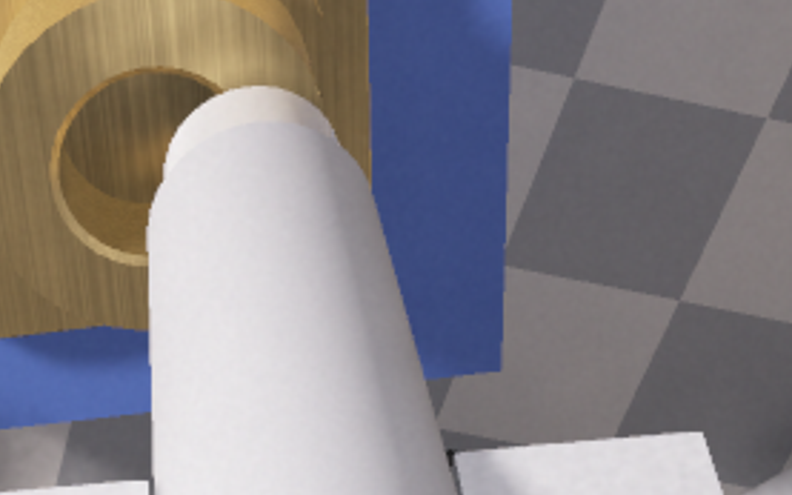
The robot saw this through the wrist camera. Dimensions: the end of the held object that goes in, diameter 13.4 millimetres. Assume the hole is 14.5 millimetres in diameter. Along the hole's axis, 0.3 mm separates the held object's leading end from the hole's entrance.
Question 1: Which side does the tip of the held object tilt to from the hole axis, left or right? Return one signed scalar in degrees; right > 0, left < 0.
+1

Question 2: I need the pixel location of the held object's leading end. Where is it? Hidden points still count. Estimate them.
(251, 170)

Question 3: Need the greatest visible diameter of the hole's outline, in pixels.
192

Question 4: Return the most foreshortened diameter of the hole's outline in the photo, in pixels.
181

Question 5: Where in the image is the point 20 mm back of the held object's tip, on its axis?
(269, 288)

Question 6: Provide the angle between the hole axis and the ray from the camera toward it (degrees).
22

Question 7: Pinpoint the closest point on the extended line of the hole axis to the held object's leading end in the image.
(153, 171)

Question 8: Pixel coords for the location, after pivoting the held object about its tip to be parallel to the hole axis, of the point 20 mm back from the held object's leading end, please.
(275, 284)

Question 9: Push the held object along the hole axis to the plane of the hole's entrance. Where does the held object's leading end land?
(251, 168)
